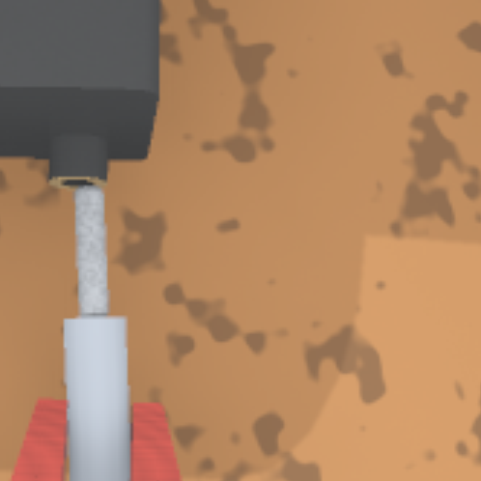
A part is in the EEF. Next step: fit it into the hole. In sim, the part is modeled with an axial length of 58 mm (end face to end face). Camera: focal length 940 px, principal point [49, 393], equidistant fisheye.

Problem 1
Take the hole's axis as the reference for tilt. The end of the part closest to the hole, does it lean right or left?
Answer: It leans left.

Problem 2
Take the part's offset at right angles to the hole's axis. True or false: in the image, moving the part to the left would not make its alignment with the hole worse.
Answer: True

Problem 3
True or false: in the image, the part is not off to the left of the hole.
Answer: True
